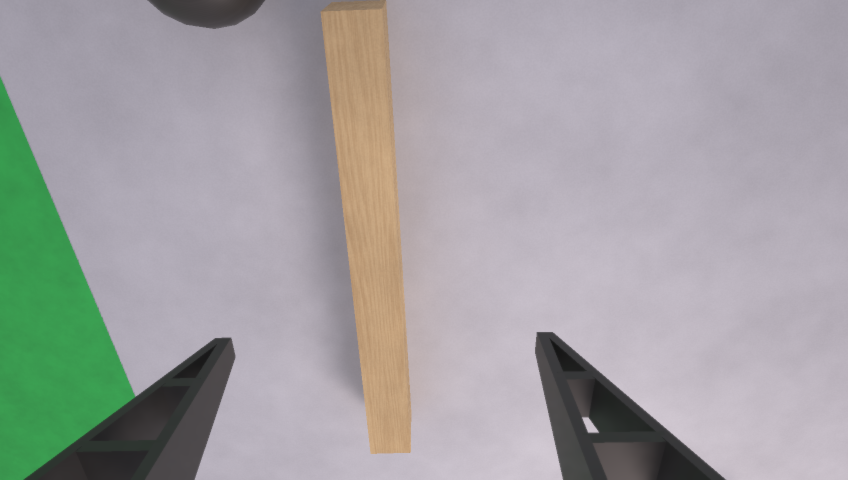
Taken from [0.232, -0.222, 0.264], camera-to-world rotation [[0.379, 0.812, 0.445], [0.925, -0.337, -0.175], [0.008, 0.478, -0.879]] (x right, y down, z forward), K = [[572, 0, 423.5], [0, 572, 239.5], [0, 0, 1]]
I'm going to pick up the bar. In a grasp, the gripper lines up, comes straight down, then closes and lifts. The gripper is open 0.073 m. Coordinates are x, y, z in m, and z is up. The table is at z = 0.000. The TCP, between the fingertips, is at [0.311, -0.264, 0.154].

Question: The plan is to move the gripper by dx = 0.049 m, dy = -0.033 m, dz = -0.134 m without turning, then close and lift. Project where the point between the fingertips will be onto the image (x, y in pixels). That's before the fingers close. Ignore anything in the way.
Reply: [378, 264]

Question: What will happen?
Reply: It's held firmly, and lifts cleanly.
